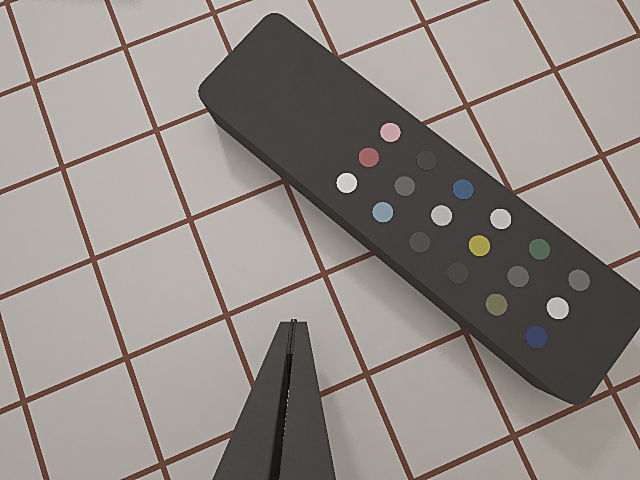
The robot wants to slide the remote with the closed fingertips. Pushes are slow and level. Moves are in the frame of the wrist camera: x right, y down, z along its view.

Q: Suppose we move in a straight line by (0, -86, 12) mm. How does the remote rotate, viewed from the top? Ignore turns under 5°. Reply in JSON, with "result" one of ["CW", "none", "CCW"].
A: {"result": "CW"}
